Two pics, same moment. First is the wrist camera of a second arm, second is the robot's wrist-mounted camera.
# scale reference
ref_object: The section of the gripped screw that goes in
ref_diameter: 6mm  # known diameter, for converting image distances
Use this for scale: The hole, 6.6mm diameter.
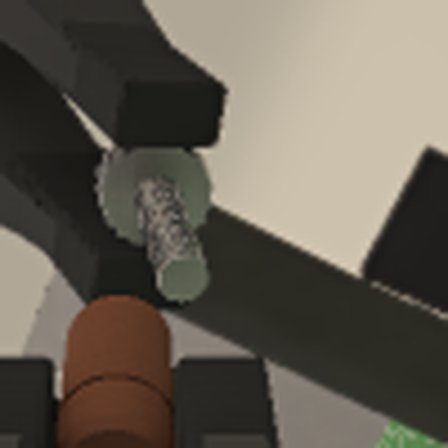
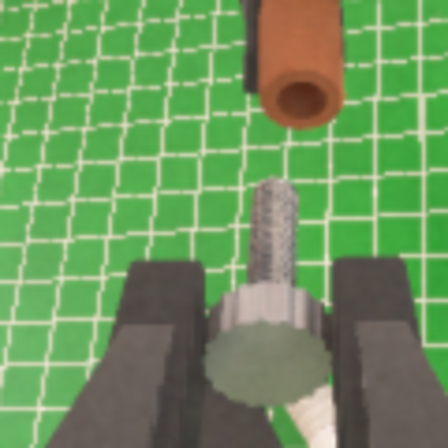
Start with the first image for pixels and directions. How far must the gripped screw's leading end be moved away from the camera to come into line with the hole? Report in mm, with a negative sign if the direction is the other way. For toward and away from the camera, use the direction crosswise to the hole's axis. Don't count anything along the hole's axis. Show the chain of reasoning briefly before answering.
The first image: tip at (183, 279), hole at (119, 342)
The second image: tip at (275, 194), hole at (301, 100)
Let g be the gap along the axis, d the offset away from the first image's camera, and s the offset to the right in the first image
s ≈ 6.9 mm
In the first image it looks 7.3 mm out along the axis: 0.45 g - 0.89 d + 0.05 s = 7.3
In the second image it looks 11.7 mm out along the axis: 0.67 g + 0.13 d + 0.73 s = 11.7
Solving: g = 10.4 mm, d = -2.5 mm
Final answer: +2.5
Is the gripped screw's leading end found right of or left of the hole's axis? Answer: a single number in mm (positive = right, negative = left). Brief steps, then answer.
Tip at (183, 279), hole at (119, 342)
Gap along the axis ≈ 10.4 mm
Pushed straight in, it lands at (185, 320)
Its miss has a component of 66.5 px right
Scale that way ≈ 9.6 px/mm
Offset = 66.5 / 9.6 = 6.9 mm
Final answer: +6.9
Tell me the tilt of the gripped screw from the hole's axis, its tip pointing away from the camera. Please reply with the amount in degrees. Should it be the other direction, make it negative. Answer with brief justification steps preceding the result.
Tip at (183, 279)
20 mm back along its center line: (160, 206)
If it were straight, that would be at (179, 212)
The difference has a component of 6.8 px closer to the camera
At about 7.57 px/mm, that's 6.8 / 7.57 = 0.9 mm
Its tail end leans asin(0.9 / 20) = 3° that way, so its tip points farther from the camera
Final answer: +3
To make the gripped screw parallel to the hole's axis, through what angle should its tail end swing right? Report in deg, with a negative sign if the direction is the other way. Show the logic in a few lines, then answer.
Tip at (183, 279)
20 mm back along its center line: (160, 206)
If it were straight, that would be at (179, 212)
The difference has a component of 19.3 px left
At about 8.08 px/mm, that's 19.3 / 8.08 = 2.4 mm
Its tail end leans asin(2.4 / 20) = 7° that way, so its tip points right
Final answer: +7
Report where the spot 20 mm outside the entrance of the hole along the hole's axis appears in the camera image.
(122, 265)
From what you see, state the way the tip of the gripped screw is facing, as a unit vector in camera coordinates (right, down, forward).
[0.14, 0.48, -0.86]
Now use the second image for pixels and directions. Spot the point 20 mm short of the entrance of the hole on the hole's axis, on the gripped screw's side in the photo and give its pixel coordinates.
(304, 216)
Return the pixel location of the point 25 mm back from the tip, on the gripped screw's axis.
(268, 338)
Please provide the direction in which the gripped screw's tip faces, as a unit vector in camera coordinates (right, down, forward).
[0.02, -0.67, 0.74]
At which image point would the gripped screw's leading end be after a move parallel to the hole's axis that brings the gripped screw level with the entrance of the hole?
(275, 137)
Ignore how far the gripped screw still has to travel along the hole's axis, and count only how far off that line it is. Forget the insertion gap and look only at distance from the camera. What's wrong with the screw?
Too far from the camera.
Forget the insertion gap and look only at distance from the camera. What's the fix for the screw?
Move it toward the camera.
